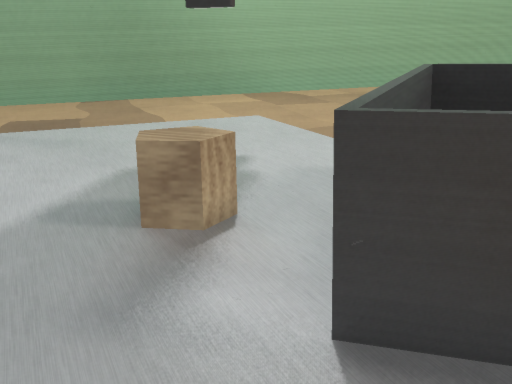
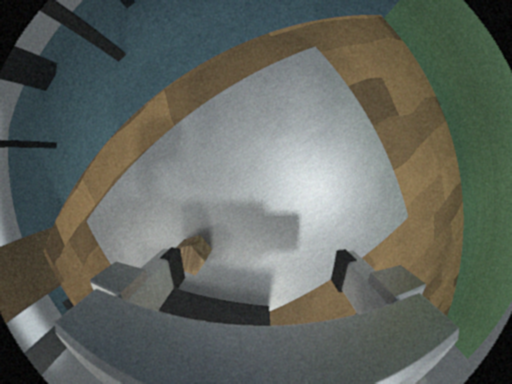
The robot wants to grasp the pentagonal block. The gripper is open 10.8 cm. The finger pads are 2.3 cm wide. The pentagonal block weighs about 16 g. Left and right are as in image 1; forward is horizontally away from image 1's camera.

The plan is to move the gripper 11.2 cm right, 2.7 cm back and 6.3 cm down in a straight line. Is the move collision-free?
No
